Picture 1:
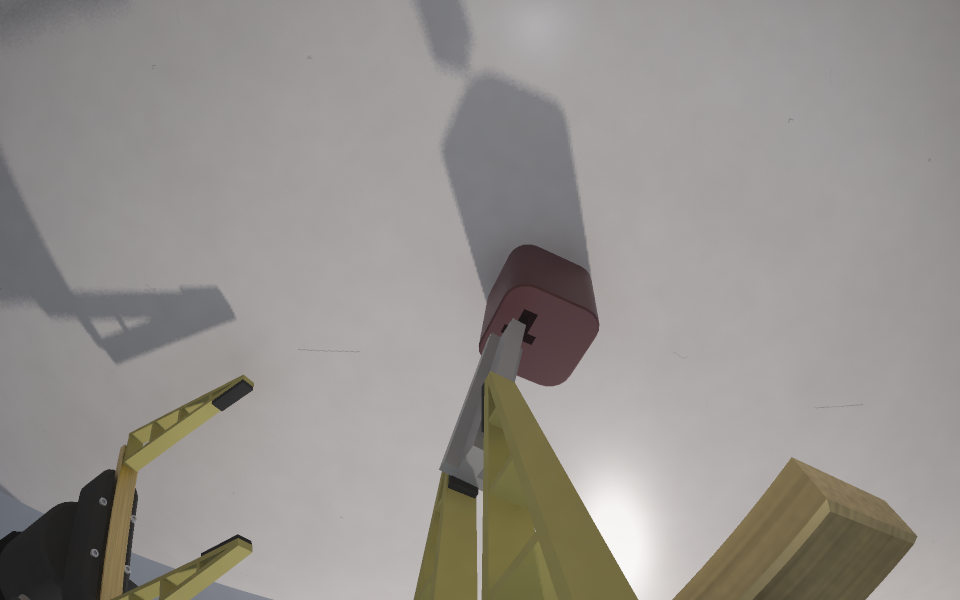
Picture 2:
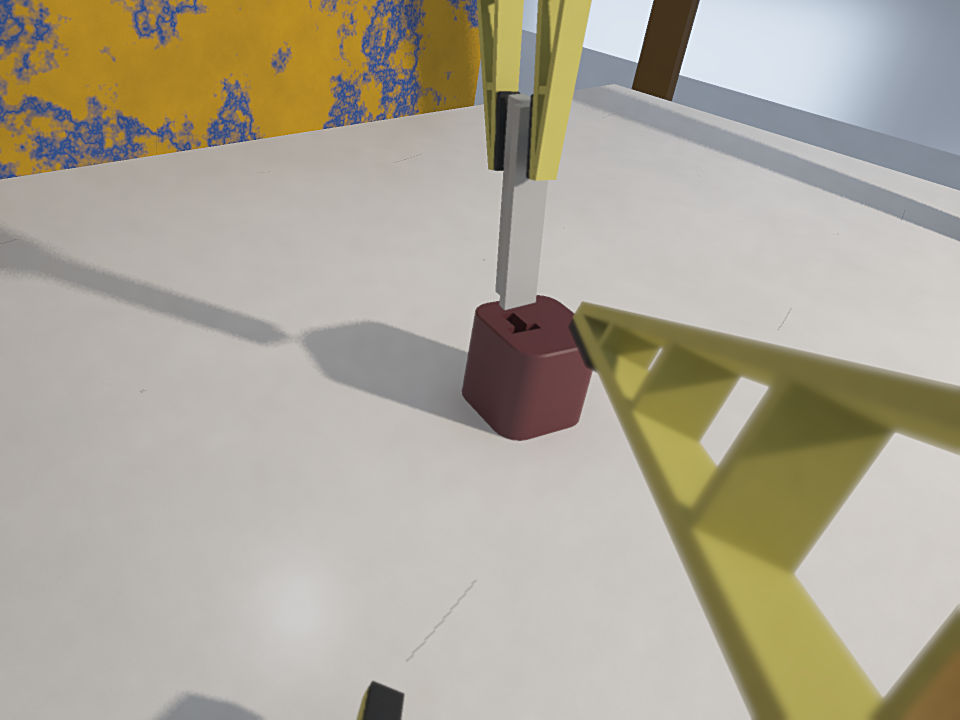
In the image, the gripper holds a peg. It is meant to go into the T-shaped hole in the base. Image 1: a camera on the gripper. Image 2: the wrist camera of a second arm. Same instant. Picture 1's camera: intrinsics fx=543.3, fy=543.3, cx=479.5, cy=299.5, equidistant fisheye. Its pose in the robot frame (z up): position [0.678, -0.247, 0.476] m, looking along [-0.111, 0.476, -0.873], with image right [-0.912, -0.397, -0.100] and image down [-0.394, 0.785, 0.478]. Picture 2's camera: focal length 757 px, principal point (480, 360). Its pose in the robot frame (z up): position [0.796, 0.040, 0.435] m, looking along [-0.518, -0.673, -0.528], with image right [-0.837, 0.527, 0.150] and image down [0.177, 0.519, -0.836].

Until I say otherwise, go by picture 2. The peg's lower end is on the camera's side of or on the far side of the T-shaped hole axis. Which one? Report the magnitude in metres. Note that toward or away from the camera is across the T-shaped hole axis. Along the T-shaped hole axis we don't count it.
camera's side, 0.003 m
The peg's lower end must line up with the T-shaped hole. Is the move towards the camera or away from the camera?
away
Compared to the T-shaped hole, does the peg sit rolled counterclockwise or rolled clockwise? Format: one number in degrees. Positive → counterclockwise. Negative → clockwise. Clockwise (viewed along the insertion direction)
-2.6
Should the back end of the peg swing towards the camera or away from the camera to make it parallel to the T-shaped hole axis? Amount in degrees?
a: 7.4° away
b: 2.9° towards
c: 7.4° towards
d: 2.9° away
d
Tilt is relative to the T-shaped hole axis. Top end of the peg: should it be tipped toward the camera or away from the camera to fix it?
away
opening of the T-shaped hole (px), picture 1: (523, 325)
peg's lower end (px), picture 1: (510, 335)
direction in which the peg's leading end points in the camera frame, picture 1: [0.19, -0.42, 0.89]
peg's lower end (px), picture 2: (510, 297)
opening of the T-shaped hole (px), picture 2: (517, 322)
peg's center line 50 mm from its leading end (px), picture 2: (521, 162)
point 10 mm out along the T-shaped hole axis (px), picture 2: (521, 298)
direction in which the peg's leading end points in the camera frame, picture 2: [-0.05, 0.82, 0.56]
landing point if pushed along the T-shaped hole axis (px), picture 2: (505, 323)
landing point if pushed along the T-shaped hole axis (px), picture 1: (512, 319)
